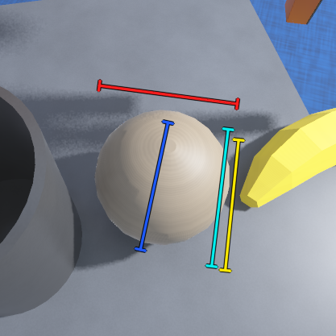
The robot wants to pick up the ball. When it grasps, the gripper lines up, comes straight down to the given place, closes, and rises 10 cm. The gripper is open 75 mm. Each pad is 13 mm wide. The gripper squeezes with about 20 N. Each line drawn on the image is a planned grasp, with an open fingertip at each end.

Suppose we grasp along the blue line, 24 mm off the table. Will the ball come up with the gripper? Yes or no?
Yes
